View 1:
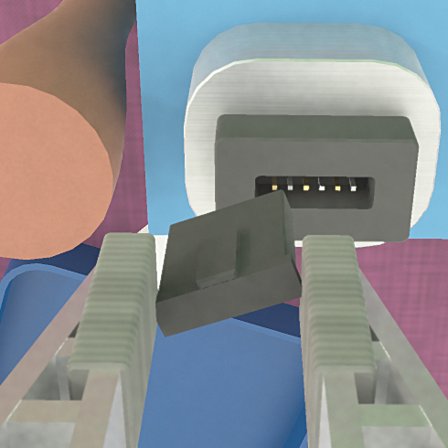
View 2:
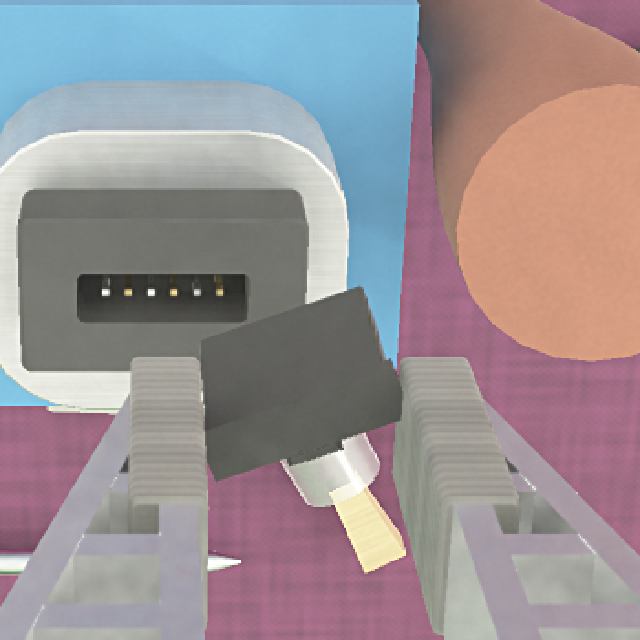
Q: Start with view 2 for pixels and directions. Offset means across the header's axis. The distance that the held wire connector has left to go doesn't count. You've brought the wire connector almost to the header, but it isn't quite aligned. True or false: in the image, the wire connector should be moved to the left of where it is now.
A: True
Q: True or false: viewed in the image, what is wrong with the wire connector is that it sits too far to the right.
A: True
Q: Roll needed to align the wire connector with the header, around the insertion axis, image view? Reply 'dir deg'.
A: cw 21
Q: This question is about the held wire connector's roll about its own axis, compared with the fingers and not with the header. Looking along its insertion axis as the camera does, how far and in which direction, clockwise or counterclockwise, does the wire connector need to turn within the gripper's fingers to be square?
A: It needs to turn 21° clockwise in the fingers.
